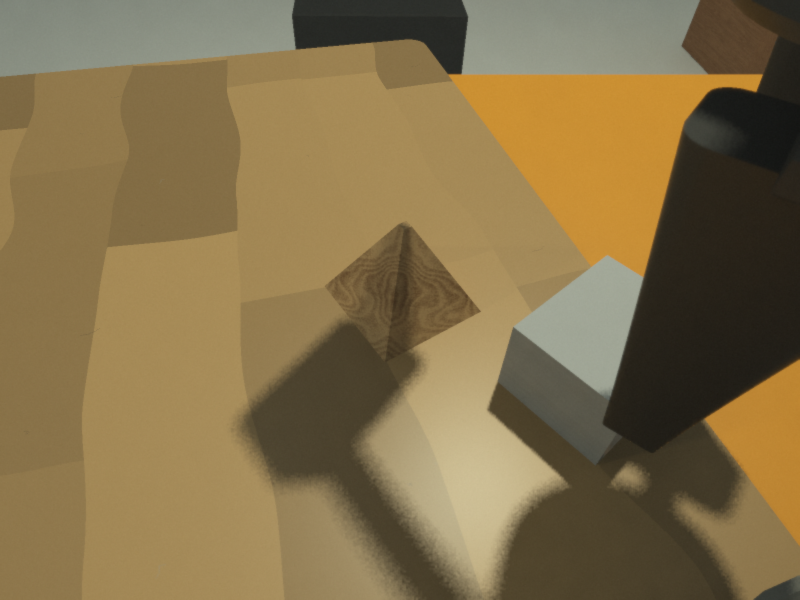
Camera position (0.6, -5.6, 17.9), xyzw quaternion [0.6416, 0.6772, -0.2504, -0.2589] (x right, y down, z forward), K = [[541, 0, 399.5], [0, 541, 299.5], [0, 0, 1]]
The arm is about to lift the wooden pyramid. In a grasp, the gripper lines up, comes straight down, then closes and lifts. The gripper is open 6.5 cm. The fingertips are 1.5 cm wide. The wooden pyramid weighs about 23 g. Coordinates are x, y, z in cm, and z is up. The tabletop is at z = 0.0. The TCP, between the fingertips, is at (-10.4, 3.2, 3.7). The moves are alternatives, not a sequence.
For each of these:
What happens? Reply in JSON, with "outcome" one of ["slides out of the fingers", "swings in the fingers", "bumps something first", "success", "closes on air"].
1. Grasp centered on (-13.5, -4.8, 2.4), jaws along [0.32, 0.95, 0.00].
{"outcome": "bumps something first"}
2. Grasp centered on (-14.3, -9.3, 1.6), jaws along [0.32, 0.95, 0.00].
{"outcome": "bumps something first"}
